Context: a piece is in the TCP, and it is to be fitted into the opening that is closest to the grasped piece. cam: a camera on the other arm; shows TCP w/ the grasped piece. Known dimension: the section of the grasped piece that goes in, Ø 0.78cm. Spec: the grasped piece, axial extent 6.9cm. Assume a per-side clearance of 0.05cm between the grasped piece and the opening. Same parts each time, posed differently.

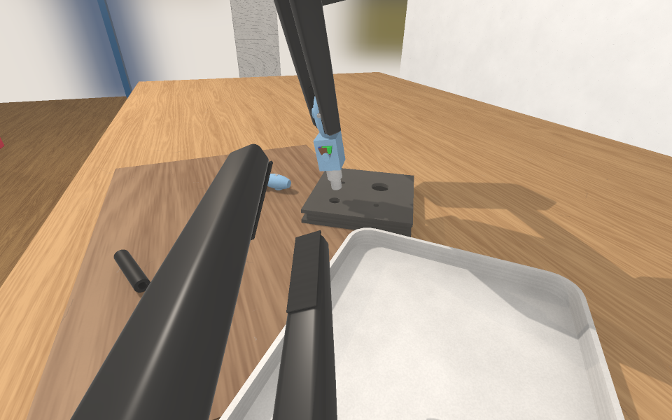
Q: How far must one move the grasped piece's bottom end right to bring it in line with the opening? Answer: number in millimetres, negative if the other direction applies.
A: -1.4

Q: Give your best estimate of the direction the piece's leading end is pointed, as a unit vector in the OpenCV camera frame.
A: [0.16, 0.83, 0.53]

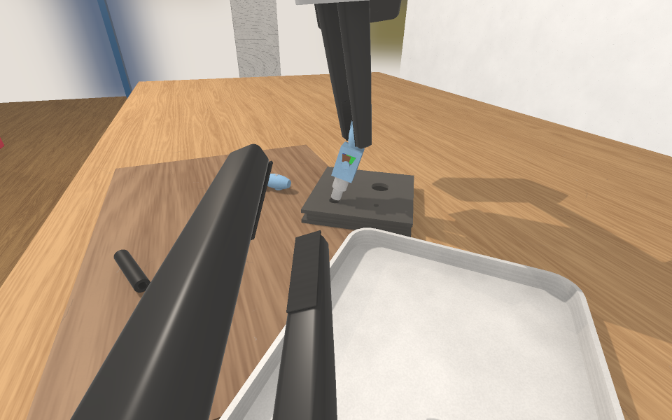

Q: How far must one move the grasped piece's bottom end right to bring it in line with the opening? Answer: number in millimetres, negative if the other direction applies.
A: -0.6

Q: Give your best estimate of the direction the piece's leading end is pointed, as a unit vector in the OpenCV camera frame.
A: [-0.31, 0.86, 0.41]

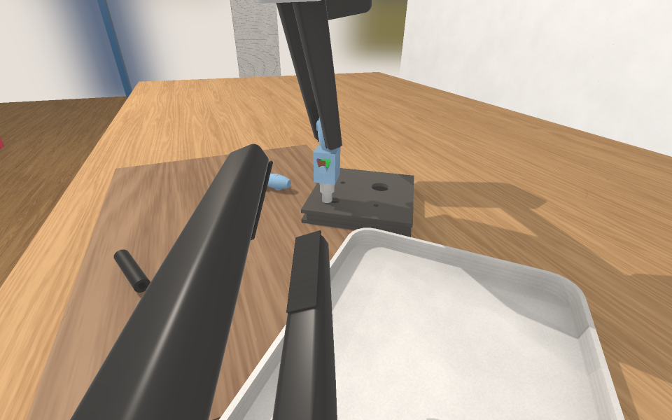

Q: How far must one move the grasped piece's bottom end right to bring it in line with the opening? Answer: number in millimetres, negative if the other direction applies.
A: +6.0

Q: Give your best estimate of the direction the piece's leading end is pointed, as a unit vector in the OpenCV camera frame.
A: [-0.02, 0.86, 0.51]

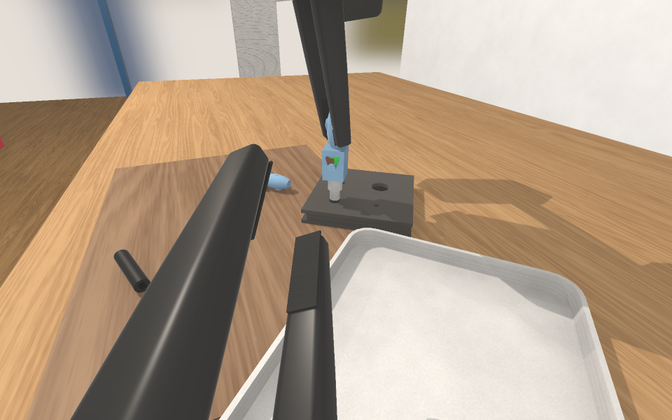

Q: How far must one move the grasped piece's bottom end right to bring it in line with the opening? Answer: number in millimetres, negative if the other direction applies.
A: 0.0

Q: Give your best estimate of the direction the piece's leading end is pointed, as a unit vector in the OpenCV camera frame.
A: [-0.02, 0.86, 0.51]

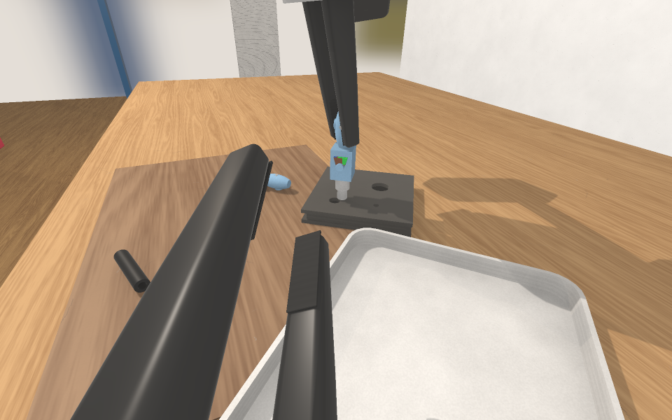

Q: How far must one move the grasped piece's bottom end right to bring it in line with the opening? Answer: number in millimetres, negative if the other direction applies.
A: -5.7

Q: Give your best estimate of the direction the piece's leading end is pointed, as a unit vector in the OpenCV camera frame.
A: [-0.02, 0.86, 0.51]

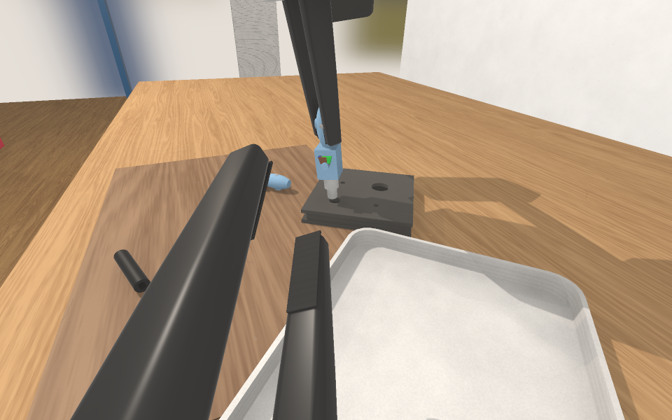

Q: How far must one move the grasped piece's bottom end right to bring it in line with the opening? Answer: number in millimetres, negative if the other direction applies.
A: +1.7

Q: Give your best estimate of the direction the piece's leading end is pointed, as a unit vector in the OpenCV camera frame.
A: [0.08, 0.86, 0.50]
